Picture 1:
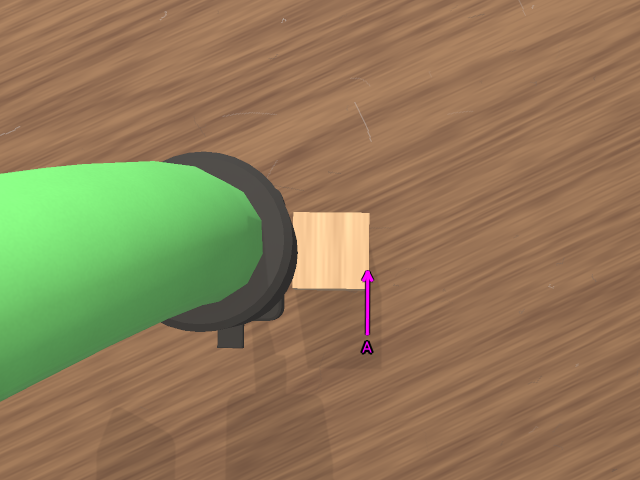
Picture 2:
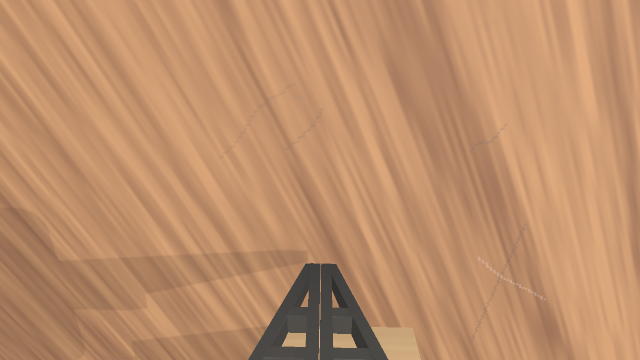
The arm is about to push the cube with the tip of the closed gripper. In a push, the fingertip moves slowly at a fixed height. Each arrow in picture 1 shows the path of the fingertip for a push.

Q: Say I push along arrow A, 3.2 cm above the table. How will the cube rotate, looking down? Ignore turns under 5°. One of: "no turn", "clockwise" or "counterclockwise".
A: counterclockwise
